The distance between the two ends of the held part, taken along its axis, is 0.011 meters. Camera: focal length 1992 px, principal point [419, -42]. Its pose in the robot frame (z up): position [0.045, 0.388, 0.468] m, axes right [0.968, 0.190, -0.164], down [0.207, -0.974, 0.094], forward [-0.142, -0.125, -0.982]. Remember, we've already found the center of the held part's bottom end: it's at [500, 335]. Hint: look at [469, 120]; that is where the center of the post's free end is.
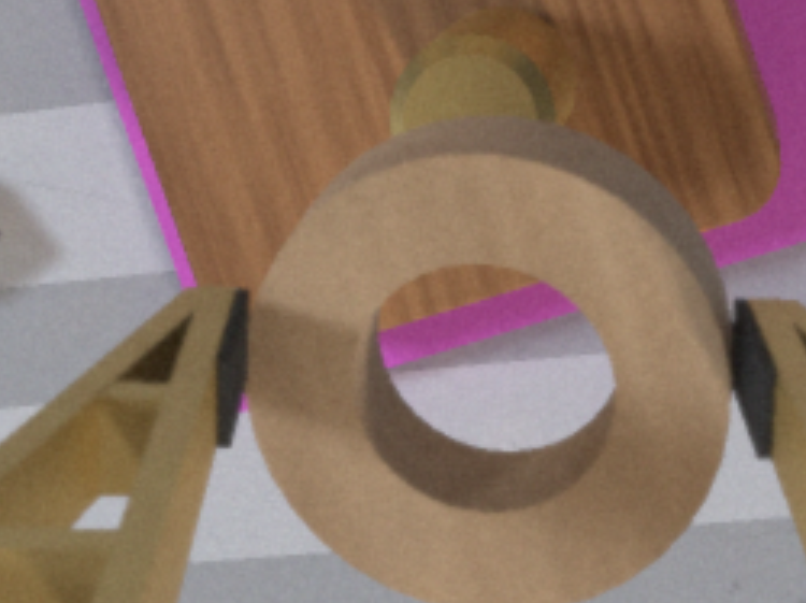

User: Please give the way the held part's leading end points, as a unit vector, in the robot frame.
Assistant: [-0.02, 0.11, -0.99]
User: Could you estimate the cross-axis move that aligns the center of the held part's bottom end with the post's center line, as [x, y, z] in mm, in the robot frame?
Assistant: [-12.5, 4.6, 0.0]
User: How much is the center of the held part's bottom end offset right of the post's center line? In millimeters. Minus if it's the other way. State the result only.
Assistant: 11.4
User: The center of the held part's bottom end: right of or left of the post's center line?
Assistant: right
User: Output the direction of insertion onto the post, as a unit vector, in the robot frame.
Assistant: [0.00, 0.00, -1.00]
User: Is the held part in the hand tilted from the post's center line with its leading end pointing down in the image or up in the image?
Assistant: up
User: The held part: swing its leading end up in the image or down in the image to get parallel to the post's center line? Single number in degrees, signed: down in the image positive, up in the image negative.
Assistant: 6
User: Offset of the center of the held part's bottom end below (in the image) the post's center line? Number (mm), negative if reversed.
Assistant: 6.9
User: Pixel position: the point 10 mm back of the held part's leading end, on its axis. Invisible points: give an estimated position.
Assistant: [484, 384]
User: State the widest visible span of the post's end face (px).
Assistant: 135 px
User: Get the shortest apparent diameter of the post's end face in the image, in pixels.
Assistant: 130 px
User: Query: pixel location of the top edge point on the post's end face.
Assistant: [470, 54]
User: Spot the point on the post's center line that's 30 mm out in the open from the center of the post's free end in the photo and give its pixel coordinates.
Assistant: [428, 172]
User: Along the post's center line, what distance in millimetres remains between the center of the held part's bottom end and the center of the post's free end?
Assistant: Unclear when looking along the axis: about 56 to 80 mm. A look from the side would help.
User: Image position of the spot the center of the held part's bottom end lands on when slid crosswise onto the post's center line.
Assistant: [367, 249]
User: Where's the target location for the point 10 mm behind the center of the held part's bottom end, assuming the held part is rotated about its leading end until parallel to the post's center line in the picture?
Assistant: [484, 370]
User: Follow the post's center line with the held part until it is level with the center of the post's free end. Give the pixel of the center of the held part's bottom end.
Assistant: [568, 183]
